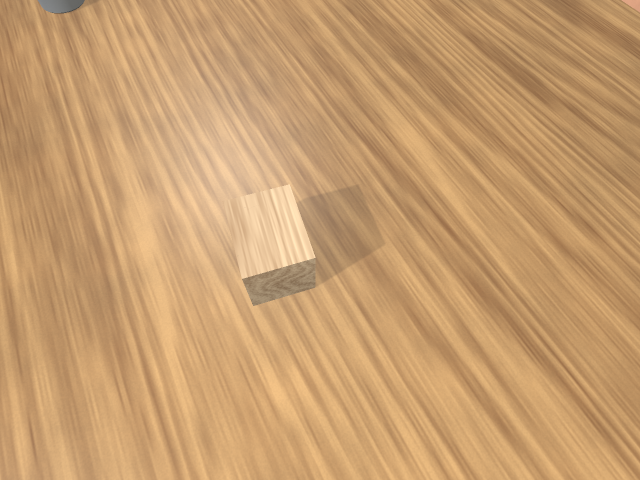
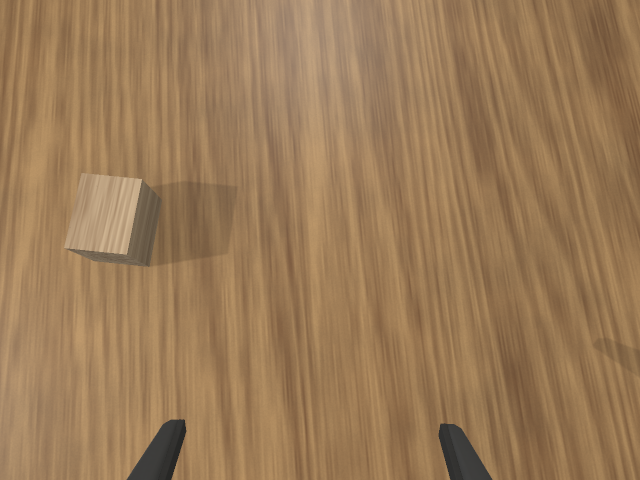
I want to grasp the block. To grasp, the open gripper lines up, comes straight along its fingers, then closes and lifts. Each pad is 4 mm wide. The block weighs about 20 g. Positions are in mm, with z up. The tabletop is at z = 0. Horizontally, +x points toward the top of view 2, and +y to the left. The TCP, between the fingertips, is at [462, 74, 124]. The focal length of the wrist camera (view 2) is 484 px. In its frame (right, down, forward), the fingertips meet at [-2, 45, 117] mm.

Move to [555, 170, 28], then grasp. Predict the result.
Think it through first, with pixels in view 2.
Open fingertips: [47, 191] and [175, 193]
Their height above the table: 28 mm
Way in: clear.
The fingers overlap it by 6 mm from their tips.
Width at the pads: 29 mm
Once gripped, the pads press on it about 5° from head-on.
Weight: about 20 g
Center of mass: [116, 222]
The pads can hold that.
Answer: It's held firmly, and lifts cleanly.

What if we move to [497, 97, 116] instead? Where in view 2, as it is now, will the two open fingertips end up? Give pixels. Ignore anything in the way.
[116, 285] and [340, 289]

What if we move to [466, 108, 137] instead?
[12, 411] and [296, 416]
